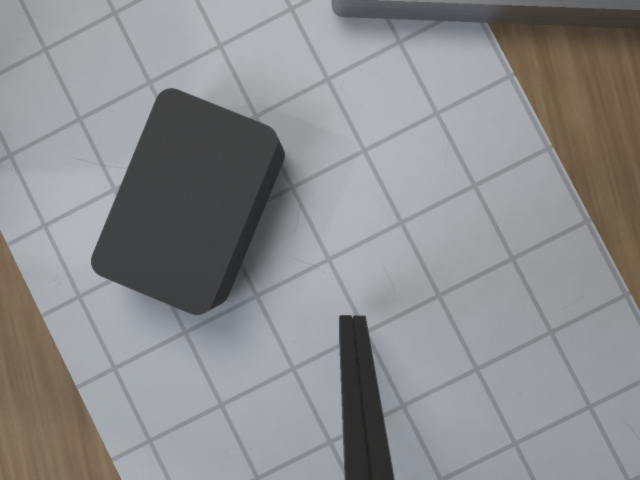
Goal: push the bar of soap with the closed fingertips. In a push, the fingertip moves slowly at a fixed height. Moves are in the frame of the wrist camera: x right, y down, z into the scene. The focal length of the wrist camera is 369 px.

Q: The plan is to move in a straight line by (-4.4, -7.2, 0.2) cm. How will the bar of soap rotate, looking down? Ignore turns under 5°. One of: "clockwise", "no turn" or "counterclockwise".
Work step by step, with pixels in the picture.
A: The push goes from (352, 325) to (252, 161).
In the picture, it goes mostly up.
The center of mass is at (194, 204).
The push's line passes right of the center of mass.
Pushing up, right of the center of mass, turns it counterclockwise.
Answer: counterclockwise
